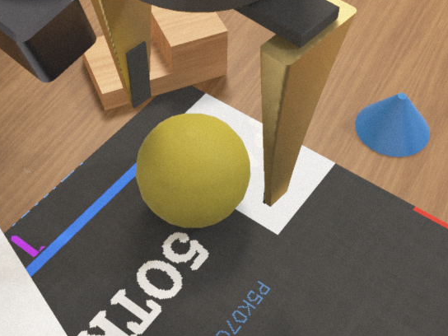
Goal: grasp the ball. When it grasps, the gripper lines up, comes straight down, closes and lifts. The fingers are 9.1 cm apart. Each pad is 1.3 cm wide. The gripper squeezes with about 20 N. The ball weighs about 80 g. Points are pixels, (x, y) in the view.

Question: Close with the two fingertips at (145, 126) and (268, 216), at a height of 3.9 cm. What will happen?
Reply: It's held firmly, and lifts cleanly.
